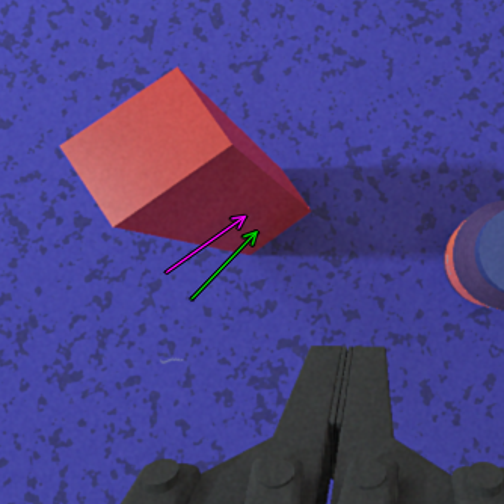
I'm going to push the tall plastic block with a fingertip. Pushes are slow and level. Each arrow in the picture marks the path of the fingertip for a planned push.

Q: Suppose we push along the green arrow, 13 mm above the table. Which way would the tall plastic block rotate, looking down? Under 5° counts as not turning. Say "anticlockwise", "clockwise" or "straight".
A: anticlockwise
